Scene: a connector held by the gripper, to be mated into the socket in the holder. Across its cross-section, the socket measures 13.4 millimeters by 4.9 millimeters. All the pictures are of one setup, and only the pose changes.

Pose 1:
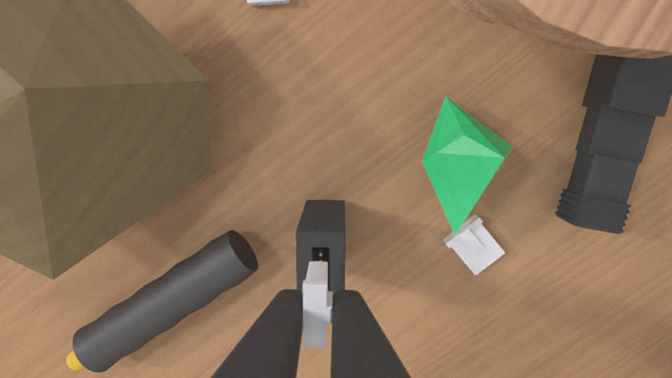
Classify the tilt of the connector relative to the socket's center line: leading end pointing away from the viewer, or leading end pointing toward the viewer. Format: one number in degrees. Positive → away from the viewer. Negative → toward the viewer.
0

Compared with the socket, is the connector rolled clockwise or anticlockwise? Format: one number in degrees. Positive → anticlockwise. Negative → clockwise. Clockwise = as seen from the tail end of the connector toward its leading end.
0

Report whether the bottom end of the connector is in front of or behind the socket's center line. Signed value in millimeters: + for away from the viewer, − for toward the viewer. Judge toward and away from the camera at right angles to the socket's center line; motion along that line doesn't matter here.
-0.1

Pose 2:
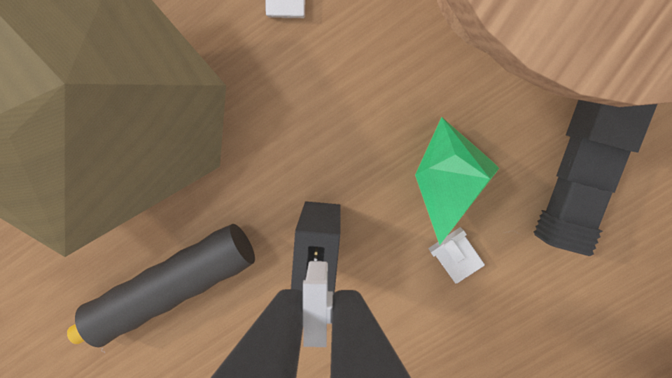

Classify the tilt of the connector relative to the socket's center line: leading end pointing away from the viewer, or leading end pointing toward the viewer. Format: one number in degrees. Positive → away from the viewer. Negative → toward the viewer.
0

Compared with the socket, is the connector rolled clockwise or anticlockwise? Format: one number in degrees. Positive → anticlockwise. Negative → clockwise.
5

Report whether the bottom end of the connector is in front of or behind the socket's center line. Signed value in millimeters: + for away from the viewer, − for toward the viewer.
-3.9
